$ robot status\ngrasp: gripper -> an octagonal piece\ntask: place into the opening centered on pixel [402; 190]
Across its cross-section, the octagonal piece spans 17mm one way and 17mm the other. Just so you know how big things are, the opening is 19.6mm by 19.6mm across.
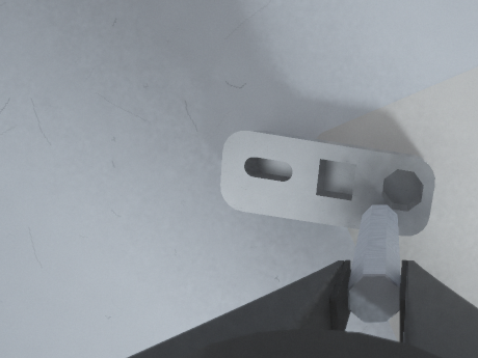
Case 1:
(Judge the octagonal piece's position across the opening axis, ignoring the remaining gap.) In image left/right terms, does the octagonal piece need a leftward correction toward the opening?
No
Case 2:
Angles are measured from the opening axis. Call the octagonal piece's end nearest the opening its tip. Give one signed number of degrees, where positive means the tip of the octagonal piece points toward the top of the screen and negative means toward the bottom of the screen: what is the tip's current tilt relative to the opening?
6
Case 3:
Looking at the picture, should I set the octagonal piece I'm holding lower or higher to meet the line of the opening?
higher
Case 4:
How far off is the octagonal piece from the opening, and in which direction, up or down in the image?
14.4 mm down
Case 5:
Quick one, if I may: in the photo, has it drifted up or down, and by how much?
Down, 14.4 mm
